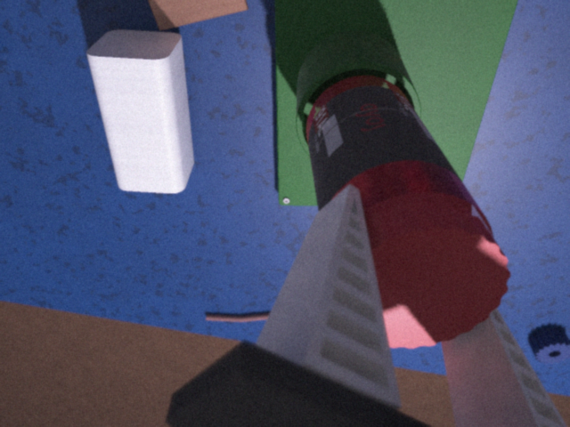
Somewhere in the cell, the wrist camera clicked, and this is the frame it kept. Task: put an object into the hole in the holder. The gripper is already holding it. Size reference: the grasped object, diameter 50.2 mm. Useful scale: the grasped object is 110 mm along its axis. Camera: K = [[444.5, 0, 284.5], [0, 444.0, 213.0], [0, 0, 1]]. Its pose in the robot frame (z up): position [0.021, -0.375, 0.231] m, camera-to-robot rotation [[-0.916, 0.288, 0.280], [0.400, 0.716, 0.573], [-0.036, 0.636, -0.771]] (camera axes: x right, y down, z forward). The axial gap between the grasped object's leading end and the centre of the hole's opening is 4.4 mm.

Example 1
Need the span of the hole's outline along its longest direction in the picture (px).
114 px

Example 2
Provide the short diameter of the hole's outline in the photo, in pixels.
99 px

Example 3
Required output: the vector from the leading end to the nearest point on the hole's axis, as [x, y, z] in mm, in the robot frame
[0.1, 1.1, 0.0]

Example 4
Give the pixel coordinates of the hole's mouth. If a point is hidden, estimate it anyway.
[357, 123]

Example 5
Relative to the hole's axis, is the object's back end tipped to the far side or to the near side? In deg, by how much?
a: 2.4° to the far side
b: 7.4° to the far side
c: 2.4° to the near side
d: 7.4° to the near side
c

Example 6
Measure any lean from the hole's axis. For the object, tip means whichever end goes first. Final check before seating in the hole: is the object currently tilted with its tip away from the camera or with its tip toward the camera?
It is tilted with its tip 2.4° away from the camera.

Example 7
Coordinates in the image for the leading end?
[358, 125]

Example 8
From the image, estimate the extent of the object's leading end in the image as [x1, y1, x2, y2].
[310, 78, 406, 167]

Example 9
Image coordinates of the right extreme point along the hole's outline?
[414, 110]

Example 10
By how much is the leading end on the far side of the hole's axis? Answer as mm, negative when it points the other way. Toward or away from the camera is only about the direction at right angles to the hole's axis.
-1.1

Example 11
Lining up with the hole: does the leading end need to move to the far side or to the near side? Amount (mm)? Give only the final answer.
far side, 1.1 mm

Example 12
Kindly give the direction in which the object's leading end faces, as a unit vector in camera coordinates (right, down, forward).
[-0.03, -0.59, 0.81]

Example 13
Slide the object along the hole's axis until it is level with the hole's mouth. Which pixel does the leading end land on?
[357, 121]

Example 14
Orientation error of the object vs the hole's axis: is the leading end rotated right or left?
left

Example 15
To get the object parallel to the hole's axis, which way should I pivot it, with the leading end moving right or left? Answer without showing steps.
right

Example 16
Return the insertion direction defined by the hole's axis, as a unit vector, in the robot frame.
[0.00, 0.00, -1.00]

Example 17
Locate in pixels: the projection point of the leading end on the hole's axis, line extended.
[358, 127]

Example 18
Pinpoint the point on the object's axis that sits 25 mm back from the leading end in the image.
[367, 150]

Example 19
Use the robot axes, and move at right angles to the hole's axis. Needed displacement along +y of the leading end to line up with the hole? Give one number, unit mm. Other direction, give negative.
+1.1

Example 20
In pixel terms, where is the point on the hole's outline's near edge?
[347, 70]

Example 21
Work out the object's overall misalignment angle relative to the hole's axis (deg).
5.2°
